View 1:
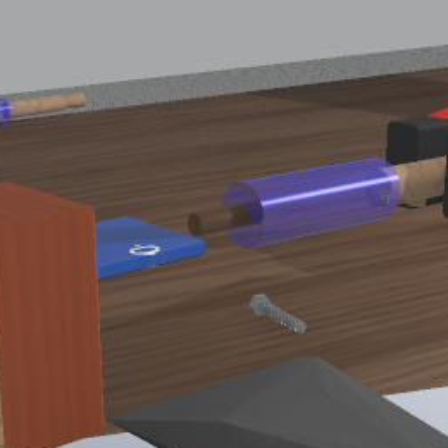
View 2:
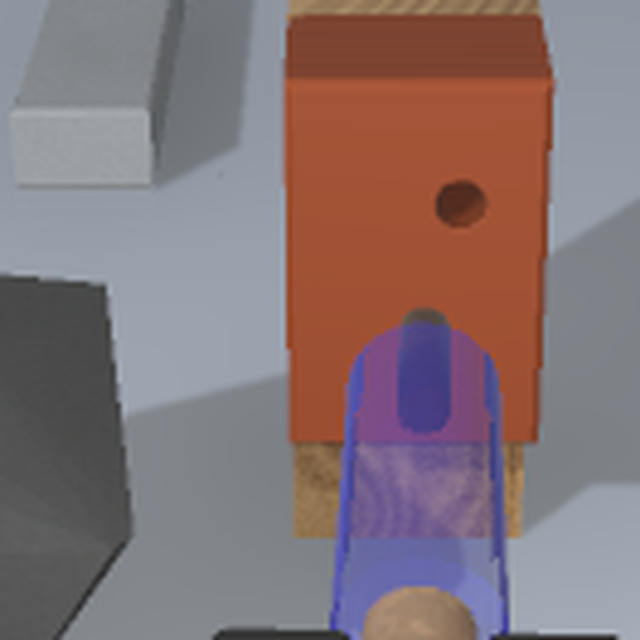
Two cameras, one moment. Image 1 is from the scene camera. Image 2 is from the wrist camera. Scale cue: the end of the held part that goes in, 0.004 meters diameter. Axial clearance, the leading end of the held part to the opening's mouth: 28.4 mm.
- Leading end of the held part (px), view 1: [194, 224]
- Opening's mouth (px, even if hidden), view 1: [42, 259]
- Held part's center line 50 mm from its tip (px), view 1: [399, 184]
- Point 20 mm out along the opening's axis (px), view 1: [141, 236]
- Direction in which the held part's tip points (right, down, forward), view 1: [-0.81, 0.22, -0.55]
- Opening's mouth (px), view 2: [461, 205]
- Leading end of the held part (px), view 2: [424, 329]
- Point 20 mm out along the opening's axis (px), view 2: [470, 298]
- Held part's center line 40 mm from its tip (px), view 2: [420, 598]
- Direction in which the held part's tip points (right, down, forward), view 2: [0.04, -0.52, 0.85]
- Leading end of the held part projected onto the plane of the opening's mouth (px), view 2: [417, 193]
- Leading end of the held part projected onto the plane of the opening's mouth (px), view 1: [56, 257]

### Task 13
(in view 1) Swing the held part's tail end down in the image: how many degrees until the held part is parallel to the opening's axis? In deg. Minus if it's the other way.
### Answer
-2

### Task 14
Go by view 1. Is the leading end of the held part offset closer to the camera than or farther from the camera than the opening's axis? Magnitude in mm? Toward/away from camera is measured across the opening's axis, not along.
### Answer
Closer, 4 mm

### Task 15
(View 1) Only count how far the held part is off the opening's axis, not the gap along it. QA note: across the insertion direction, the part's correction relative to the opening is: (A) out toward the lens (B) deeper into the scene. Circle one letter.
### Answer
B

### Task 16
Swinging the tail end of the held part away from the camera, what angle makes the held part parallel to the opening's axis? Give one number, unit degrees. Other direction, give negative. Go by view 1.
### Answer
1
